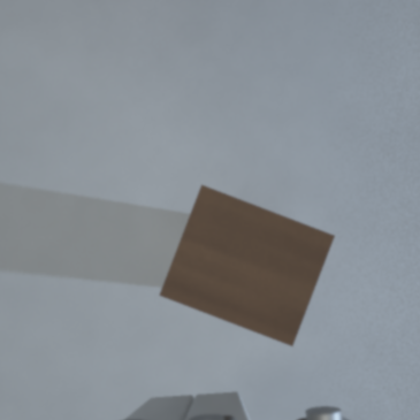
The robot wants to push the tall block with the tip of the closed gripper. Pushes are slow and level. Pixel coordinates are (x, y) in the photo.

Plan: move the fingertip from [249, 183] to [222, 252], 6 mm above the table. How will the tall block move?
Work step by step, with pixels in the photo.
In the photo, it goes mostly down.
The center of mass is at [244, 260].
The push's line passes left of the center of mass.
Pushing down, left of the center of mass, turns it counterclockwise.
Answer: It slides, and turns counterclockwise by about 25° (seen from above).
